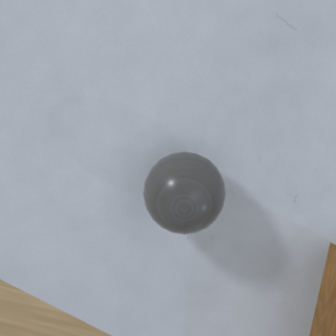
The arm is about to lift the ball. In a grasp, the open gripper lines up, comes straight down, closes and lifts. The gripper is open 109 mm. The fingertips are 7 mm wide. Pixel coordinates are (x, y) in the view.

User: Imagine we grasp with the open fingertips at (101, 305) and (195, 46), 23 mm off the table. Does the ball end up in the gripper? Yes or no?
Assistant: No
